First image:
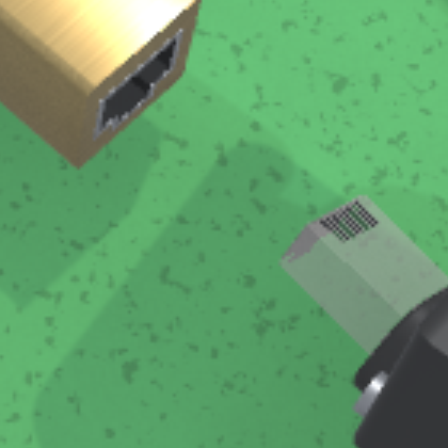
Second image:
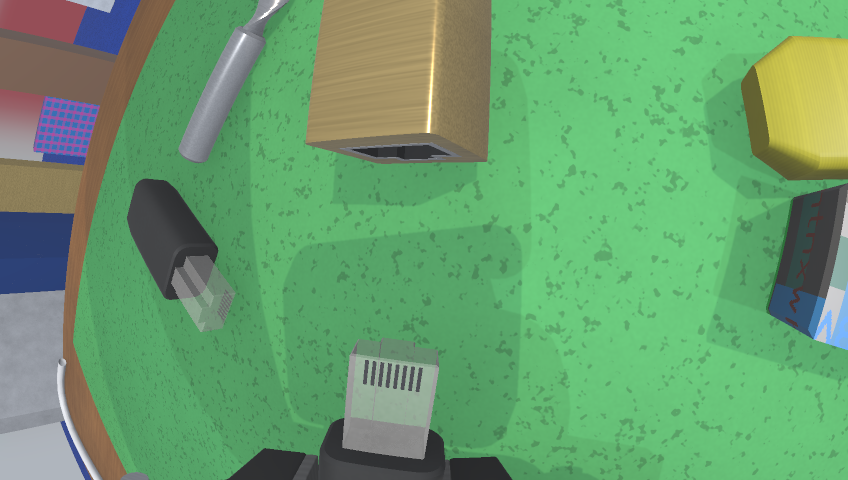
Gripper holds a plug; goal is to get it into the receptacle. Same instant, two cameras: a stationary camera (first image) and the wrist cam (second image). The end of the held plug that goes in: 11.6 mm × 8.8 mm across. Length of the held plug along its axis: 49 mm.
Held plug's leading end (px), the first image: (320, 227)
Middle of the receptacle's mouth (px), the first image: (137, 84)
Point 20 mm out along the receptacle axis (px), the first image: (268, 194)
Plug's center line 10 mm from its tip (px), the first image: (384, 290)
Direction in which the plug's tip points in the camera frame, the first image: [-0.63, -0.70, 0.32]
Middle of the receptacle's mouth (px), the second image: (400, 151)
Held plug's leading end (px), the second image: (396, 351)
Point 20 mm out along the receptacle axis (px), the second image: (391, 301)
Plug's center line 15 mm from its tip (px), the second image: (384, 443)
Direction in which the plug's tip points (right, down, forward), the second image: [0.13, -0.99, -0.08]
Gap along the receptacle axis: 26.8 mm
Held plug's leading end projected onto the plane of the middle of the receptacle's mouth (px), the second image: (407, 151)
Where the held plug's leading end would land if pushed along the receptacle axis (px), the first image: (144, 78)

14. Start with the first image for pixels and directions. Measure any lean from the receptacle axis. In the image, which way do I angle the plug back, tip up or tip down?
Tip down

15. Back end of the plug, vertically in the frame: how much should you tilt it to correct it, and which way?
4.6°, up

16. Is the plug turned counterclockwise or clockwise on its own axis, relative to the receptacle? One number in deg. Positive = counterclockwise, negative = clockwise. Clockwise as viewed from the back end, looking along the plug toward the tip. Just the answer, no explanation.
-27.5

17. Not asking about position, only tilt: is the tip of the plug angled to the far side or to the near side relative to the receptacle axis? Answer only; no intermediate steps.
Far side

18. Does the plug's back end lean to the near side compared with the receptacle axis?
Yes

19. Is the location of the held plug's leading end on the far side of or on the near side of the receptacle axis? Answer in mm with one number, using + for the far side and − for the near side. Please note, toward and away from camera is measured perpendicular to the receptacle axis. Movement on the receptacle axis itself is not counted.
0.5

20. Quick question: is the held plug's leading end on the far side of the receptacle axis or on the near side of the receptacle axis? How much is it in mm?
0.5 mm to the far side

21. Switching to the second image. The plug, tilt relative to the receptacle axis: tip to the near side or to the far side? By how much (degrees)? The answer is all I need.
2.8 degrees to the near side

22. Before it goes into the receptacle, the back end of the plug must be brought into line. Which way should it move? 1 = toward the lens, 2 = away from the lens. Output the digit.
1
